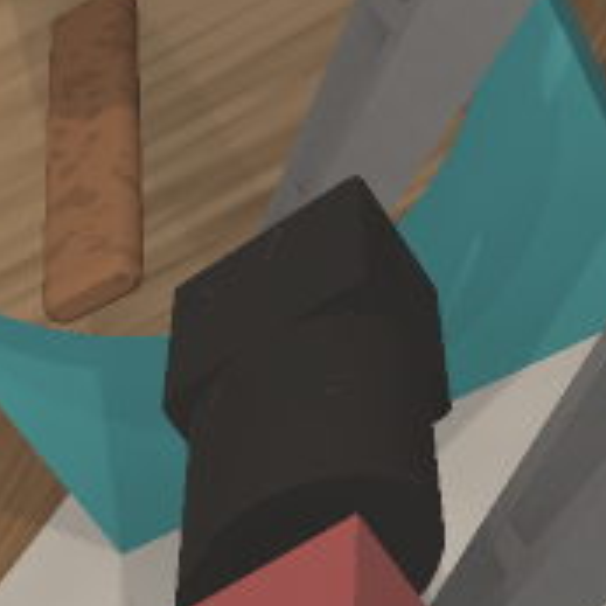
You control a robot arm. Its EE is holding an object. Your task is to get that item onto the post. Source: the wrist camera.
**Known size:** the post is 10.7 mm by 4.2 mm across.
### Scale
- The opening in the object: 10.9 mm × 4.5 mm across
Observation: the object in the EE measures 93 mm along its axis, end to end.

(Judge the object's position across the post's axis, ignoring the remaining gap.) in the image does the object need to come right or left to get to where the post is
left
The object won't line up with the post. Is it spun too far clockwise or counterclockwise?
It's spun 5° too far counterclockwise.
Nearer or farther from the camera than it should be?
nearer
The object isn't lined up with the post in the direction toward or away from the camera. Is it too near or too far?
Too near
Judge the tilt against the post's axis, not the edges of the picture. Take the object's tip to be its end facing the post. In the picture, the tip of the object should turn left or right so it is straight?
left
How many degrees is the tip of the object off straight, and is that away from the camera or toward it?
10°, away from the camera
